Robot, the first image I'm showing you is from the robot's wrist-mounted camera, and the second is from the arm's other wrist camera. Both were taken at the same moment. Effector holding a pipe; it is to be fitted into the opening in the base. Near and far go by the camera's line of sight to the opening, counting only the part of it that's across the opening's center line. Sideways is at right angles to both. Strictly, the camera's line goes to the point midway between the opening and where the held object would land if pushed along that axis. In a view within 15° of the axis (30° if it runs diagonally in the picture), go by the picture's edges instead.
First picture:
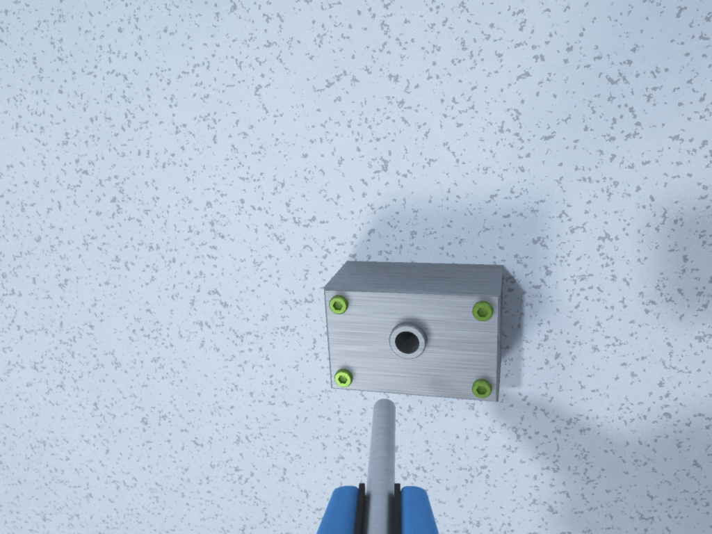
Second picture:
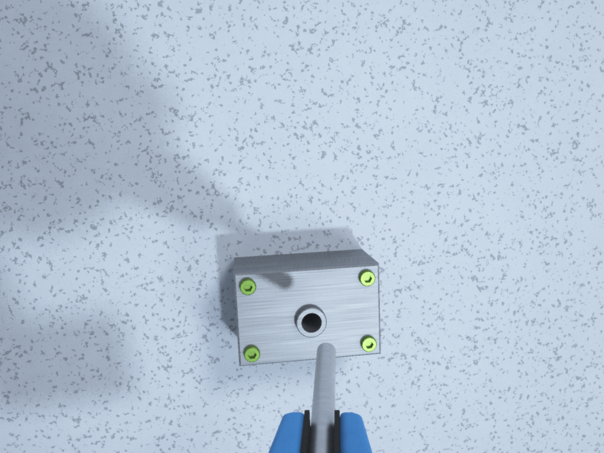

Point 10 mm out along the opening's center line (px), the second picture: (315, 331)
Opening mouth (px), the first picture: (407, 342)
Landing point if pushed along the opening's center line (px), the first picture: (407, 350)
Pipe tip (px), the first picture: (384, 408)
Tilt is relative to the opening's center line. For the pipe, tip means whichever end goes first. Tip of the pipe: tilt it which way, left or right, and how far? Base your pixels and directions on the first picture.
8° to the right
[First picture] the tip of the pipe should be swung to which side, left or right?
right
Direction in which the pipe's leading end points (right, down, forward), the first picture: [0.07, -0.23, 0.97]
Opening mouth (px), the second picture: (311, 322)
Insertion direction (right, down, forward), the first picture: [0.25, -0.31, 0.92]
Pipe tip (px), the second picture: (326, 351)
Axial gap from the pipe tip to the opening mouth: 37.3 mm
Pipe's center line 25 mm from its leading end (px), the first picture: (382, 456)
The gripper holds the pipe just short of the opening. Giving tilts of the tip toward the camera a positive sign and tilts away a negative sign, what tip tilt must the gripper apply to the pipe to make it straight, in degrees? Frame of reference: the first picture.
+8°
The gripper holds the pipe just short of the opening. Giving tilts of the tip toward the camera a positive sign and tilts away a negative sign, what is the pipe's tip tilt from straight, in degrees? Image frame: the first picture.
-8°
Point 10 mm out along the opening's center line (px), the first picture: (401, 355)
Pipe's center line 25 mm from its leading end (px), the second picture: (324, 392)
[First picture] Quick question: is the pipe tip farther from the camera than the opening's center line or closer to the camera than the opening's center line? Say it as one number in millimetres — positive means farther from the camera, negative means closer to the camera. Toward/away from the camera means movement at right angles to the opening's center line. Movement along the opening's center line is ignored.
+2.9
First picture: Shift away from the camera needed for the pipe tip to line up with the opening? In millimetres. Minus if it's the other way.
-2.9
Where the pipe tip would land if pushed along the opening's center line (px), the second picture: (311, 315)
